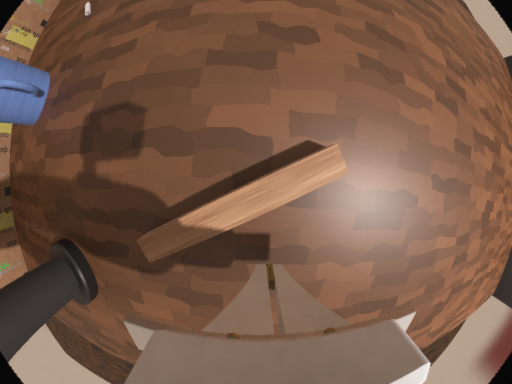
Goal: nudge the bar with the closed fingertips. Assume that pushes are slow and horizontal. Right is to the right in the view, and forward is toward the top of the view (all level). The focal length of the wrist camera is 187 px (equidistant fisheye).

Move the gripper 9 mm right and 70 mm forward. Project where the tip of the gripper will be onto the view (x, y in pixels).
(284, 167)

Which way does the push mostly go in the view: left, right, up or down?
up

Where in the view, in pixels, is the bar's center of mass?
(234, 207)

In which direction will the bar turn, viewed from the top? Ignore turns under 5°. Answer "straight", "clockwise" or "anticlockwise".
anticlockwise
